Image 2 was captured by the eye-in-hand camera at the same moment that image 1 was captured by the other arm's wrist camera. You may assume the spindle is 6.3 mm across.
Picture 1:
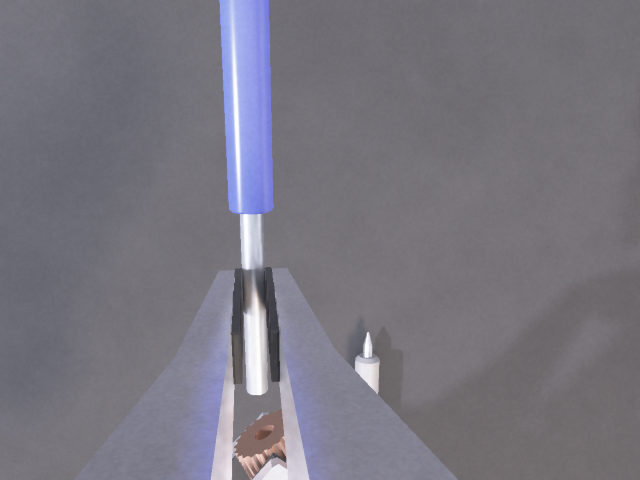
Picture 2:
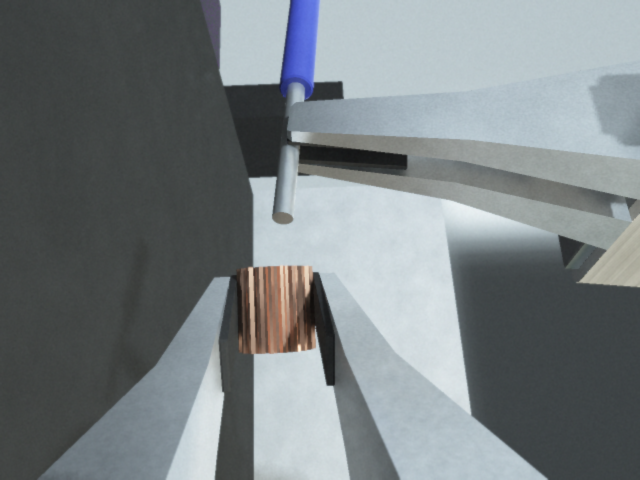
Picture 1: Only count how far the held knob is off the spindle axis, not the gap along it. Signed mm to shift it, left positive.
1.6 mm
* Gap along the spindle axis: 15.8 mm
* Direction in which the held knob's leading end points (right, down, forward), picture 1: [-0.45, -0.87, -0.21]
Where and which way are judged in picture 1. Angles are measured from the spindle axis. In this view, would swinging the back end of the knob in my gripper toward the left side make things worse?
No
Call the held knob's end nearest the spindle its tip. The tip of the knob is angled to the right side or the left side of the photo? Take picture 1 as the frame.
It is angled to the left side.
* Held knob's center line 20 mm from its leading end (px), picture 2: (277, 341)
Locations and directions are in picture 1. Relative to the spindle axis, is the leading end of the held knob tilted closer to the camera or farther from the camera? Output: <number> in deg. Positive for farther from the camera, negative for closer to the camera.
5.6
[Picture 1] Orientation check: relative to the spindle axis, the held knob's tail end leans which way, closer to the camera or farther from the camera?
Closer
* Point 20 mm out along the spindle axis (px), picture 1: (259, 446)
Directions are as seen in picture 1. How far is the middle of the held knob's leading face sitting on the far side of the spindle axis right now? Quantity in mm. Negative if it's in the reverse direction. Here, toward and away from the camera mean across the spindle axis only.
1.0
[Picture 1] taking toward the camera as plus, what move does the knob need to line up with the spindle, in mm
+1.0 mm
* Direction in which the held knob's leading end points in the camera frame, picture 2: [-0.05, -0.99, 0.11]
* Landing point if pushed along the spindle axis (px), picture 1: (262, 387)
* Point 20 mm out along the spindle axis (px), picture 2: (276, 278)
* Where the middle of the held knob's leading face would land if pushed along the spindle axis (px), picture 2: (279, 221)
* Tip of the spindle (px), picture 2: (282, 218)
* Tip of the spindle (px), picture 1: (257, 389)
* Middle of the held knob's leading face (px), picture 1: (264, 432)
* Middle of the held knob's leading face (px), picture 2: (274, 268)
